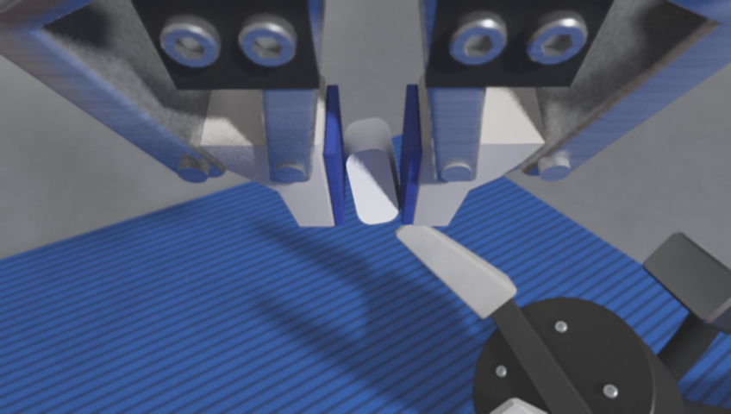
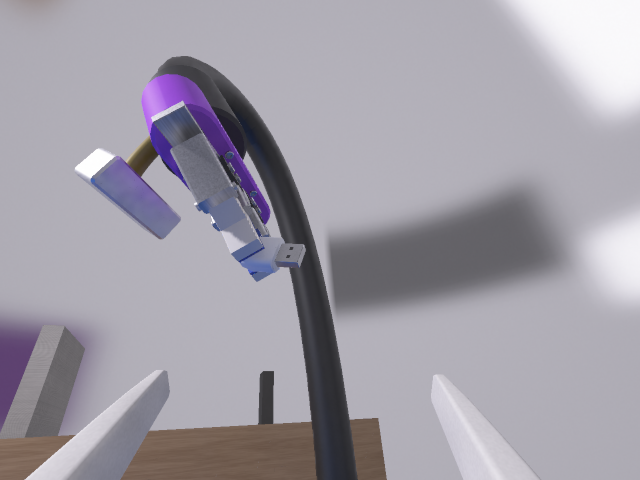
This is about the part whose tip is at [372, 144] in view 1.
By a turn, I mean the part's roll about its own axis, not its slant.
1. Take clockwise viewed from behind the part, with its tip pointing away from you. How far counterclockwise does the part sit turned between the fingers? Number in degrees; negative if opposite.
11
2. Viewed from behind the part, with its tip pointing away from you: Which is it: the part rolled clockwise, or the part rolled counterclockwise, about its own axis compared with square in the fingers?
counterclockwise
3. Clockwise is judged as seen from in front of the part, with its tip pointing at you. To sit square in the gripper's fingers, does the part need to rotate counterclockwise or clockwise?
counterclockwise
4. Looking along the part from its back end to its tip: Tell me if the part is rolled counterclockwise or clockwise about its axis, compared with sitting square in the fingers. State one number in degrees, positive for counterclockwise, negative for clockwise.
11
